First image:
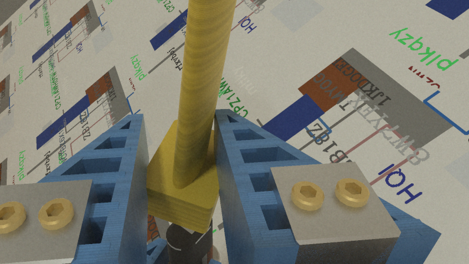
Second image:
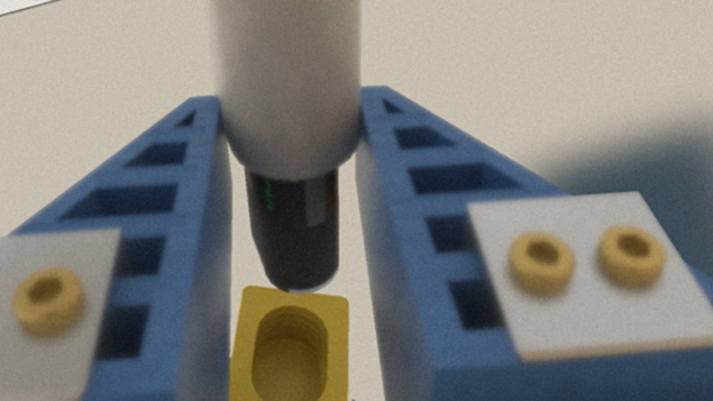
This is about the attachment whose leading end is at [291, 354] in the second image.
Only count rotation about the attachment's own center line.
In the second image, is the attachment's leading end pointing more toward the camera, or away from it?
Toward
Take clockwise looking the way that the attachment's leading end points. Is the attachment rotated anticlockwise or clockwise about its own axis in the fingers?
Clockwise
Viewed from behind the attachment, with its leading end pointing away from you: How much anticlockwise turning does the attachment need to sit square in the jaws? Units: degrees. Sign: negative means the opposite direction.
23
